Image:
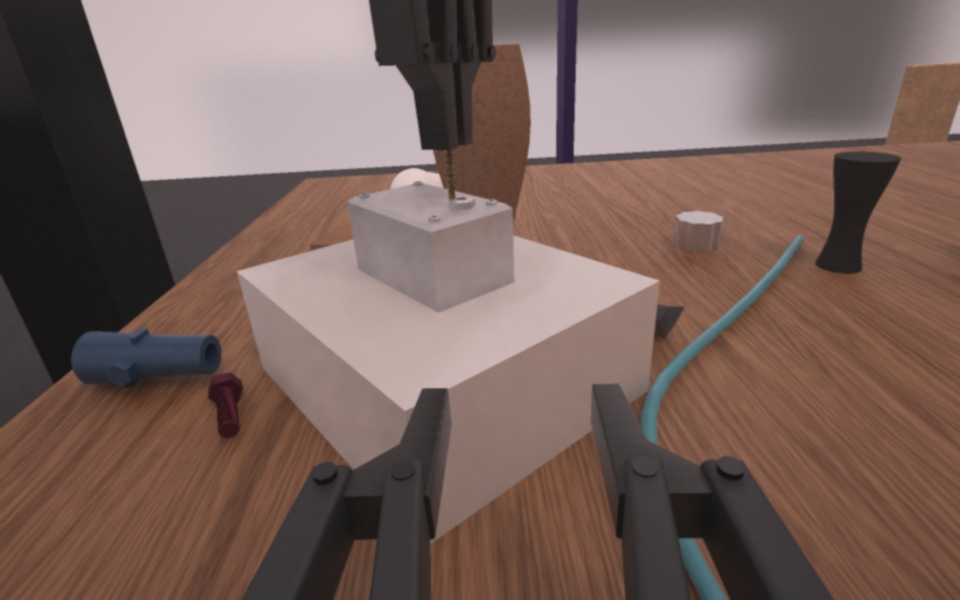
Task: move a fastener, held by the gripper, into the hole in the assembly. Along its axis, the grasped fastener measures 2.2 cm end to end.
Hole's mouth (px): (461, 198)
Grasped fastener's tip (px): (452, 199)
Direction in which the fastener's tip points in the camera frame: [0.05, 0.91, 0.40]
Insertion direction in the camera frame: [0.05, 0.90, 0.43]
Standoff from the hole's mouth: 0 mm
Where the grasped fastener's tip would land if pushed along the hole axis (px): (452, 199)
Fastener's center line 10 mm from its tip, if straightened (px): (450, 172)

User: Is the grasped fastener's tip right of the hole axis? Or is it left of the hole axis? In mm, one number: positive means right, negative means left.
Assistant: -4

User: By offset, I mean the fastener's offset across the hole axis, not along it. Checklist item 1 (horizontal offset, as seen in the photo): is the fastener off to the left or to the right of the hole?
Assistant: Left

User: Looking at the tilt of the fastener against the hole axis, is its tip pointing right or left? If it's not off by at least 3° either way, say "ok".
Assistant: ok

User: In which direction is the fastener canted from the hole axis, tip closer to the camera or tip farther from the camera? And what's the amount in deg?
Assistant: 2° closer

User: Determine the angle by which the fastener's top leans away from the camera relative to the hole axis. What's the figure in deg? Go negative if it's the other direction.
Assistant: +2

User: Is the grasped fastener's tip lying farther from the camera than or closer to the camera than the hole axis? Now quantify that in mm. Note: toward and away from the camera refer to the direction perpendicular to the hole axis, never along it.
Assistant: 1 mm closer

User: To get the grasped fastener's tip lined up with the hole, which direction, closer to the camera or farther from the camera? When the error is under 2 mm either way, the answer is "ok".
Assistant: ok
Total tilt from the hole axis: 2°
